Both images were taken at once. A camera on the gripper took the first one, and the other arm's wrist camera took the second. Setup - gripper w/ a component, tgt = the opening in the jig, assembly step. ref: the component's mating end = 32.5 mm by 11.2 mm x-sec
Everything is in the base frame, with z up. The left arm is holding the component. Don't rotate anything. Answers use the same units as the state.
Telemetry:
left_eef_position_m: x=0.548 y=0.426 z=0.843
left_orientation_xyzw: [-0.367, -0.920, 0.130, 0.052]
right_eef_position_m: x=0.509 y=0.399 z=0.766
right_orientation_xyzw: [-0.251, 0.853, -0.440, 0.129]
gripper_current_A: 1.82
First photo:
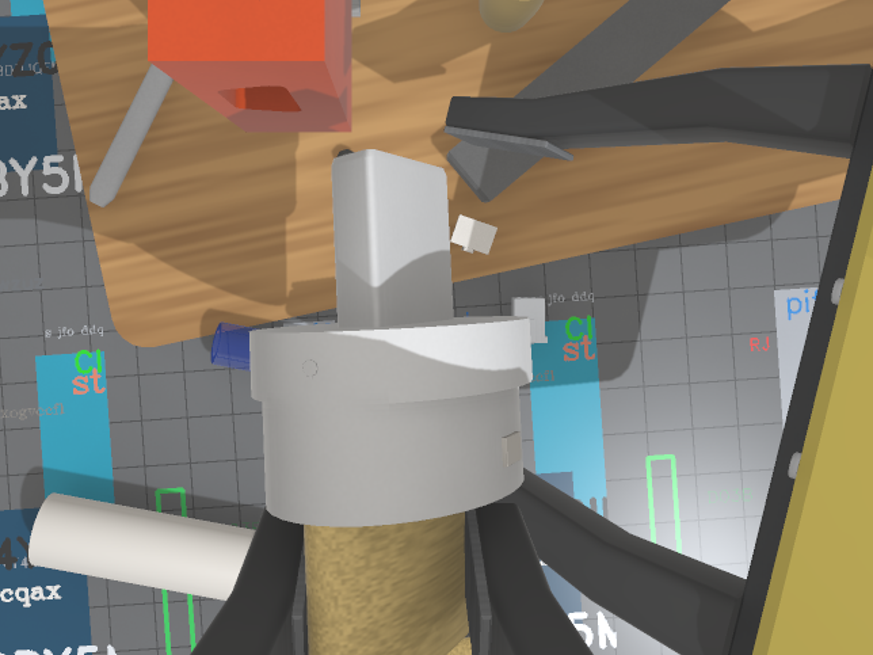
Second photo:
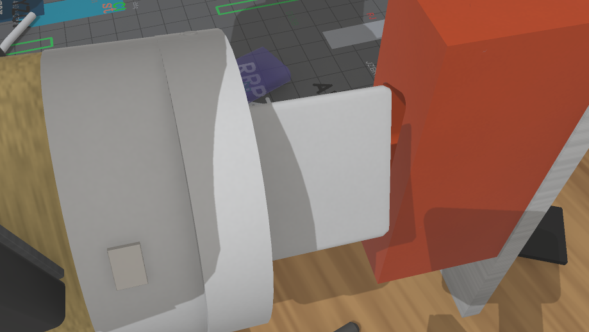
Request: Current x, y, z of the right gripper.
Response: x=0.509 y=0.399 z=0.766
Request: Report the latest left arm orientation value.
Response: [-0.367, -0.920, 0.130, 0.052]
